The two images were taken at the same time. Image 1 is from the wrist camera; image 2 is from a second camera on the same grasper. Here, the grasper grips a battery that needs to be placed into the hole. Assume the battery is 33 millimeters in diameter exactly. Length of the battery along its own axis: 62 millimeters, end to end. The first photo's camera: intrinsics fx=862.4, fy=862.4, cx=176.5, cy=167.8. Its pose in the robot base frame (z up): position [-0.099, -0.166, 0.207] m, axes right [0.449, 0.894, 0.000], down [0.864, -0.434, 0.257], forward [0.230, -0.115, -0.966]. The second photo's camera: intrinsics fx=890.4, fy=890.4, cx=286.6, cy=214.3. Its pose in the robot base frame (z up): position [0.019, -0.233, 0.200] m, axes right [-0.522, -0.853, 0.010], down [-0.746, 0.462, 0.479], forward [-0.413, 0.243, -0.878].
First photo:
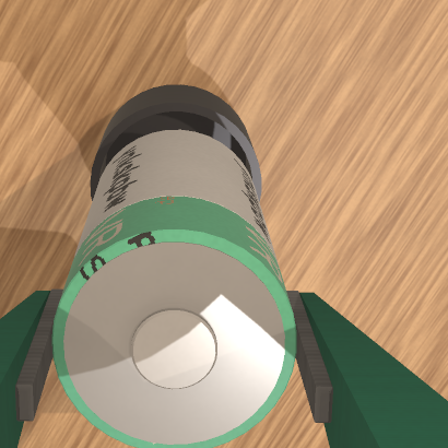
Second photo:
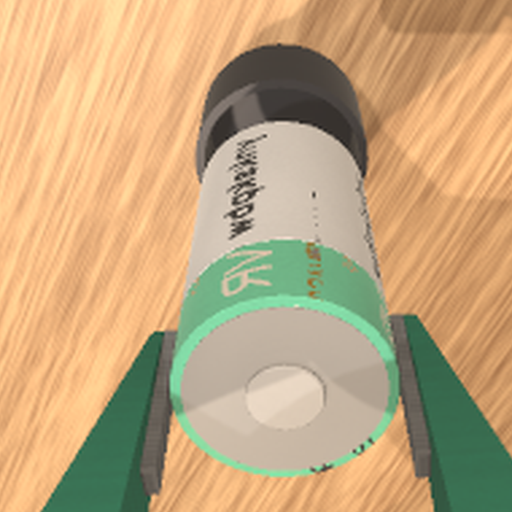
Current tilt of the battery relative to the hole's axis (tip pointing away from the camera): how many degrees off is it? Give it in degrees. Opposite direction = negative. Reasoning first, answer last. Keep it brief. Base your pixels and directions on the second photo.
If it were straight, the battery would be seen about 27° from end-on
It's seen about 27° from end-on
Its tail end leans 27 - 27 = 0°
=> 0
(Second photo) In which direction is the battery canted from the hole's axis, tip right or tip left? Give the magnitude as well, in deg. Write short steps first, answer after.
Tip at (282, 196)
50 mm back along its center line: (284, 346)
If it were straight, that would be at (283, 346)
The difference has a component of 0.6 px right
At about 6.53 px/mm, that's 0.6 / 6.53 = 0.1 mm
Its tail end leans asin(0.1 / 50) = 0° that way
=> 0 degrees
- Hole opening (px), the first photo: (175, 186)
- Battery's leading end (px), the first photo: (175, 208)
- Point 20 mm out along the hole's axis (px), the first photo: (175, 215)
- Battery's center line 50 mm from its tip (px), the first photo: (174, 312)
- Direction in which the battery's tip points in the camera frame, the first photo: [0.00, -0.26, 0.97]
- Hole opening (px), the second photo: (281, 161)
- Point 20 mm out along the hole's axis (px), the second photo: (282, 204)
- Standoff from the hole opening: 16.3 mm
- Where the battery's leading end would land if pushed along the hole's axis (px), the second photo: (281, 161)
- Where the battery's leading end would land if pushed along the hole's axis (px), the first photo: (176, 186)
